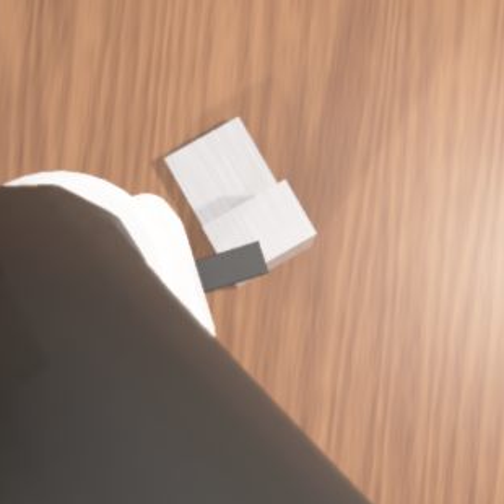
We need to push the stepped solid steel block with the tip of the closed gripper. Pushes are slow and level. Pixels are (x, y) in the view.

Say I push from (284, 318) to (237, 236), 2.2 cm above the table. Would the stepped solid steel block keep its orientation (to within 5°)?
No.
